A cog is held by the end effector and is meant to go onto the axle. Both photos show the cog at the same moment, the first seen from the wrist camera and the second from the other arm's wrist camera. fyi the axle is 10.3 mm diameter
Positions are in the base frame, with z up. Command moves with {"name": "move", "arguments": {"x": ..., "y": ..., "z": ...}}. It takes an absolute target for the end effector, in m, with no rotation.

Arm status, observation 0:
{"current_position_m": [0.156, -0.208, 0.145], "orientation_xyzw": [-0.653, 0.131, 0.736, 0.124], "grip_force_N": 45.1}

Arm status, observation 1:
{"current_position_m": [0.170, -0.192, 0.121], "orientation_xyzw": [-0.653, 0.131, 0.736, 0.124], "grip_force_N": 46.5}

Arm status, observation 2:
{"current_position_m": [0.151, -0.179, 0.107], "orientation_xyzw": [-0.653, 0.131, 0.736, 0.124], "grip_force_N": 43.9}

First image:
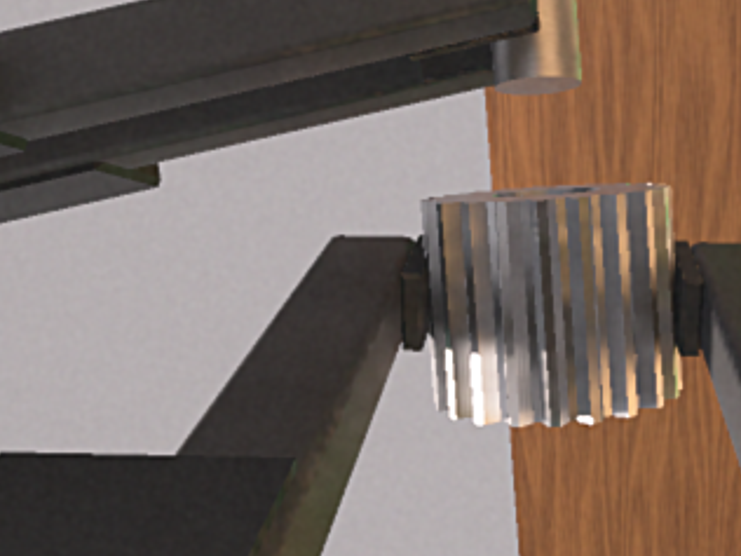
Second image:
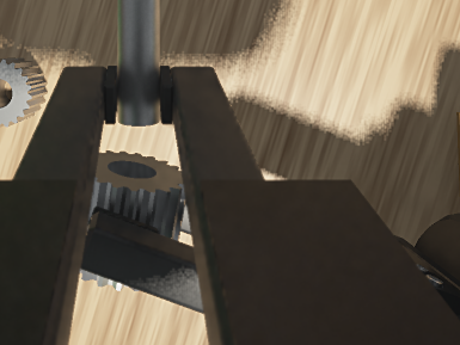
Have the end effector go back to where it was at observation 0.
{"name": "move", "arguments": {"x": 0.156, "y": -0.208, "z": 0.145}}
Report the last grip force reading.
43.9 N
